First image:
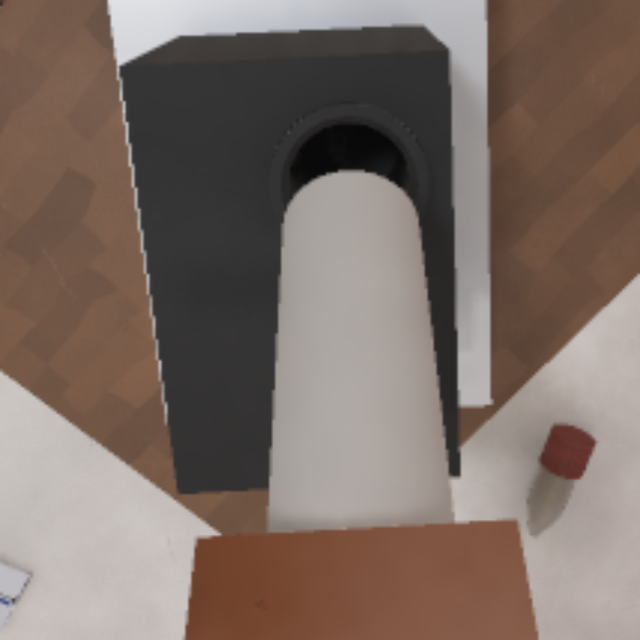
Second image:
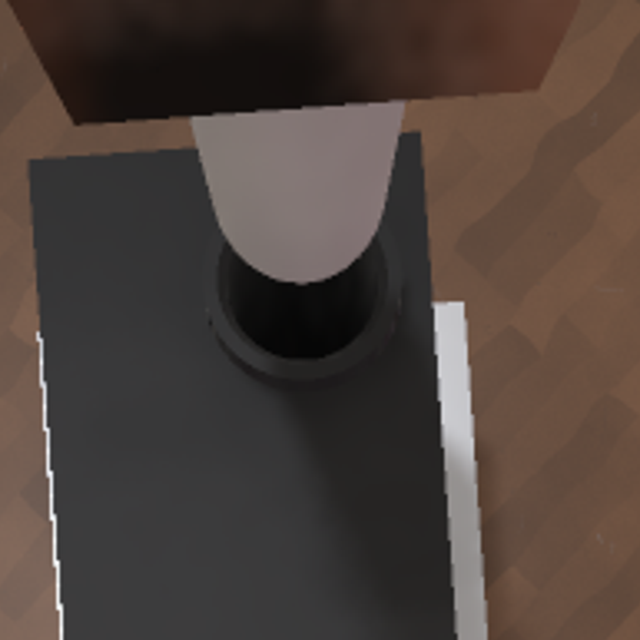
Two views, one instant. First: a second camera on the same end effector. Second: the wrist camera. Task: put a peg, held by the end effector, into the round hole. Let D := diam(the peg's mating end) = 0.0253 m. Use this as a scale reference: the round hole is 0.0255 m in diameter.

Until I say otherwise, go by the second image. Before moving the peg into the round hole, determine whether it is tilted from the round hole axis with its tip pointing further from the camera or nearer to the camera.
Further

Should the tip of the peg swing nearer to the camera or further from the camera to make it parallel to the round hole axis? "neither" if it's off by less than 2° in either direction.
Nearer

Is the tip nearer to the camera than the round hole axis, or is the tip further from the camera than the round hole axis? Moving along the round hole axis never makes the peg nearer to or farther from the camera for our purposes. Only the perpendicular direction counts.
Nearer
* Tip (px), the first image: (351, 231)
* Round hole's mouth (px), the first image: (349, 186)
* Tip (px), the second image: (298, 182)
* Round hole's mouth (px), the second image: (302, 279)
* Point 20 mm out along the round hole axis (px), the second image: (298, 201)
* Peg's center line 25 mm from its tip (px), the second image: (296, 121)
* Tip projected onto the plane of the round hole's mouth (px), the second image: (303, 295)
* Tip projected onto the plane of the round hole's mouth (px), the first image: (350, 199)

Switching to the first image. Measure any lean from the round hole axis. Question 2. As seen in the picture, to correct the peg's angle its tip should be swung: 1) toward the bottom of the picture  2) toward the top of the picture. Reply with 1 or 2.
1

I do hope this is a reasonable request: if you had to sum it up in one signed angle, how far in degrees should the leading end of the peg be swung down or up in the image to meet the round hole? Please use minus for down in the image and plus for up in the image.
-19°
